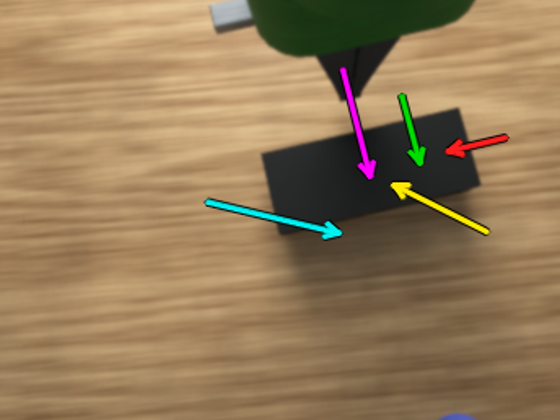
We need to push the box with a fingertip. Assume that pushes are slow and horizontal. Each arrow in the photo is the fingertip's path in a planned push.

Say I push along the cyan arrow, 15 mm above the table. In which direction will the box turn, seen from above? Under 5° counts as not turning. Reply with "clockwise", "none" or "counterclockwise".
counterclockwise
